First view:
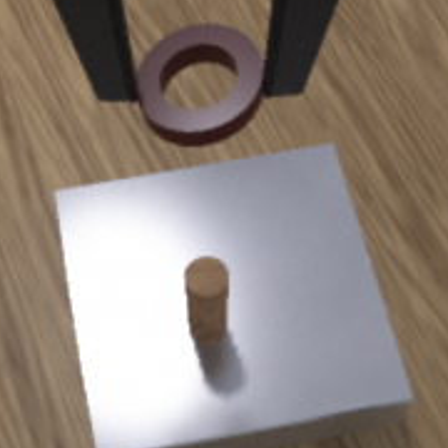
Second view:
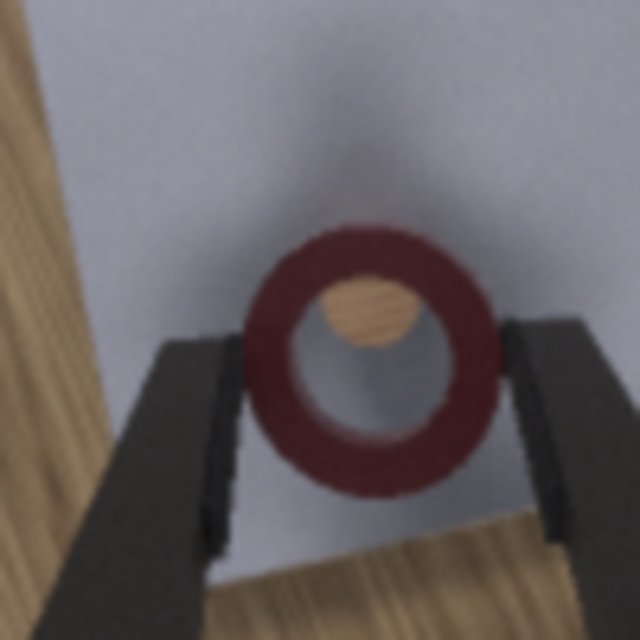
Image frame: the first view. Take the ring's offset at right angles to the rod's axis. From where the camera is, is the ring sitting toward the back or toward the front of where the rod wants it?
back
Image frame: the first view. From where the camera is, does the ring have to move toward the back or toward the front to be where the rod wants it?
front
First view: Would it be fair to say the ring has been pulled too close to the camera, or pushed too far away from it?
pushed
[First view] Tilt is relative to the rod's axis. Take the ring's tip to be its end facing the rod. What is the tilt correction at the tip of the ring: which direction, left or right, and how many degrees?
Left, 7.6°
